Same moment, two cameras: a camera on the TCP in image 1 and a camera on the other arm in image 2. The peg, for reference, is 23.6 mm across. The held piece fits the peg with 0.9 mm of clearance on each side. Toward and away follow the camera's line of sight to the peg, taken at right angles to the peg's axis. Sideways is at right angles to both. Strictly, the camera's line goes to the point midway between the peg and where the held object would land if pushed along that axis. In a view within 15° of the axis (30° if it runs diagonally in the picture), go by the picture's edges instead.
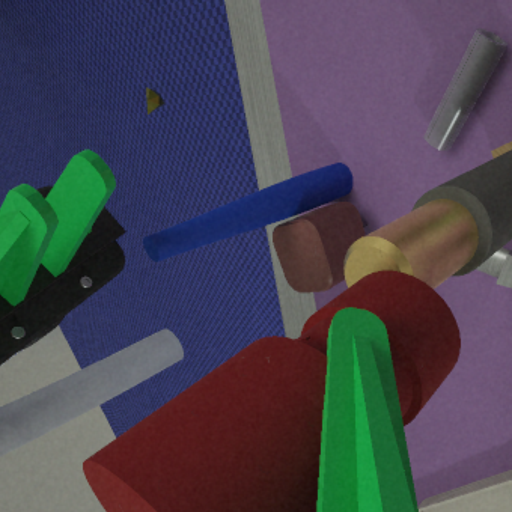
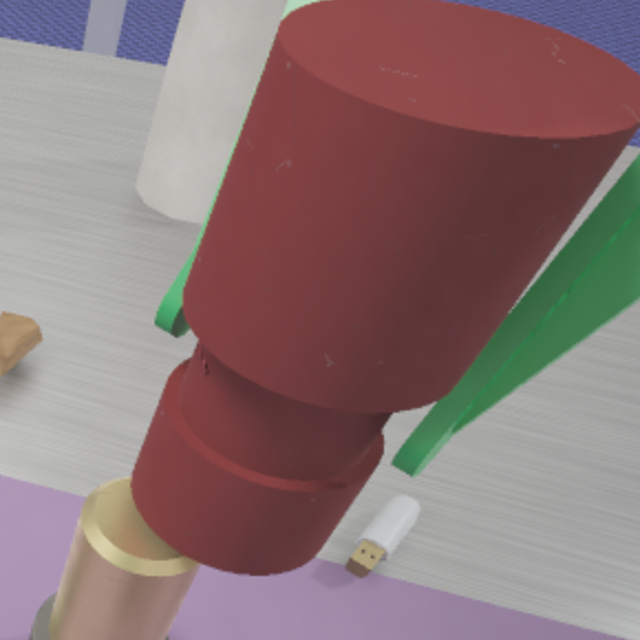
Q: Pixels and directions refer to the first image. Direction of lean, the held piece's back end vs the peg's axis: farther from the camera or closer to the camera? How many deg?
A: Closer, 1.2°
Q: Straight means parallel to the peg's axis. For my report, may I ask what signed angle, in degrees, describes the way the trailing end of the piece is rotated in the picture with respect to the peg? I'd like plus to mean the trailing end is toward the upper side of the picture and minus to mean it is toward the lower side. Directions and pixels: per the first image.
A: -3.1°
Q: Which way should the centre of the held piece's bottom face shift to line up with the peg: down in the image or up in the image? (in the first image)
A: Up
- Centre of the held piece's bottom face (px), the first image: (399, 330)
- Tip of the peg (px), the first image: (373, 281)
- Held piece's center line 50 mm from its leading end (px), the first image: (278, 447)
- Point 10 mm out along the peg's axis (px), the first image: (351, 296)
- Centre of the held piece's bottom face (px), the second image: (227, 500)
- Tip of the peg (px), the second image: (148, 517)
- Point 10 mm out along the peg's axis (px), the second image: (162, 481)
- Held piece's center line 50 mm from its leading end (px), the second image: (349, 264)
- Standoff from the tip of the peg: 1.2 mm
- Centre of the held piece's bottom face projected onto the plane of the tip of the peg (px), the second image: (225, 504)
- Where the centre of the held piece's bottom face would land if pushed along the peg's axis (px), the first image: (401, 328)
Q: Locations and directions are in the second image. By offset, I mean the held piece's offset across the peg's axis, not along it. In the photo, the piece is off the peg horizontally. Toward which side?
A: The right side
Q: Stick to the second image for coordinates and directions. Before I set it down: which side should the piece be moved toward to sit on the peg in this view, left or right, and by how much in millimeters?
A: Left, 11.4 millimeters
